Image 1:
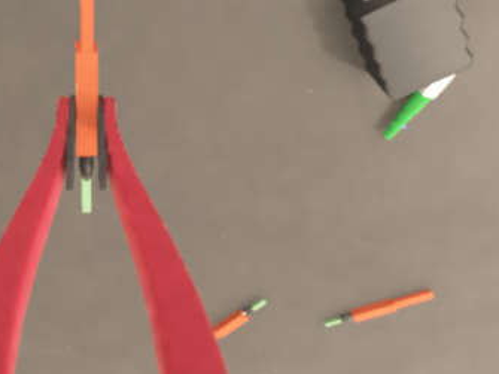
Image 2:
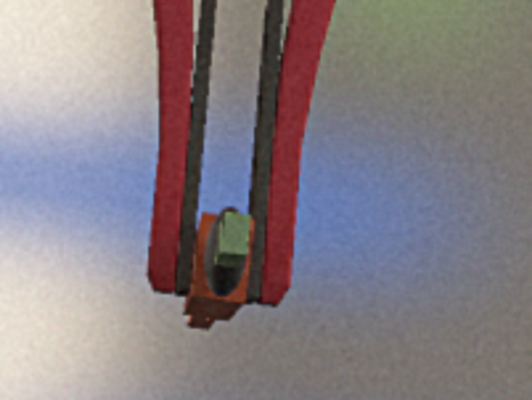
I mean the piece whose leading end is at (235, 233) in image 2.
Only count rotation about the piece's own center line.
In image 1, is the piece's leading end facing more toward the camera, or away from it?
Away
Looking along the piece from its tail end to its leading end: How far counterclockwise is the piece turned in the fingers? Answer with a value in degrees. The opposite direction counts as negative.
2
